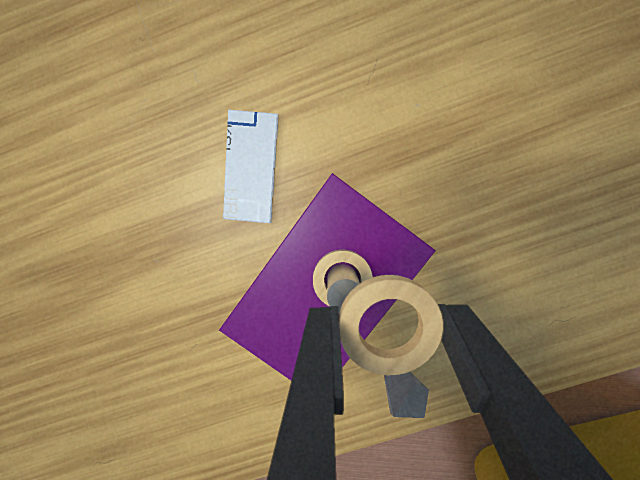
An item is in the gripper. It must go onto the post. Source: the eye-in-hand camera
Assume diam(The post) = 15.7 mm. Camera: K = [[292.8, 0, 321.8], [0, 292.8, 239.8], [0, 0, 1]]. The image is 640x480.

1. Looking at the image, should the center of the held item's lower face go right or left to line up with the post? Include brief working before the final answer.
Leading end at (387, 321), post at (345, 297)
Gap along the axis ≈ 31.3 mm
Pushed straight on, it lands at (373, 292)
Its miss has a component of 27.9 px right
Scale that way ≈ 2.37 px/mm
Offset = 27.9 / 2.37 = 11.8 mm
=> left

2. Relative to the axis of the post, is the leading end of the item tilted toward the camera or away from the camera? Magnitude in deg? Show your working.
Leading end at (387, 321)
10 mm back along its center line: (394, 337)
If it were straight, that would be at (394, 335)
The difference has a component of 2.2 px away from the camera
At about 3.37 px/mm, that's 2.2 / 3.37 = 0.7 mm
Its back end leans asin(0.7 / 10) = 4° that way, so its leading end points toward the camera
=> toward, 4°

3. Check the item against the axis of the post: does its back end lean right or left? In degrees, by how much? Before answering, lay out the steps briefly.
Leading end at (387, 321)
10 mm back along its center line: (394, 337)
If it were straight, that would be at (394, 335)
The difference has a component of 0.8 px left
At about 3.56 px/mm, that's 0.8 / 3.56 = 0.2 mm
Its back end leans asin(0.2 / 10) = 1° that way, so its leading end points right
=> left, 1°

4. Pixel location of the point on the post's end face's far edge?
(350, 313)

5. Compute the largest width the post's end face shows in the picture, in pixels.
37 px

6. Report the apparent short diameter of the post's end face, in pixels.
35 px

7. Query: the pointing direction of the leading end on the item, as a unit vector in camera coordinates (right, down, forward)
[0.03, -0.19, 0.98]

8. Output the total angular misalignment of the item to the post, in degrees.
4°
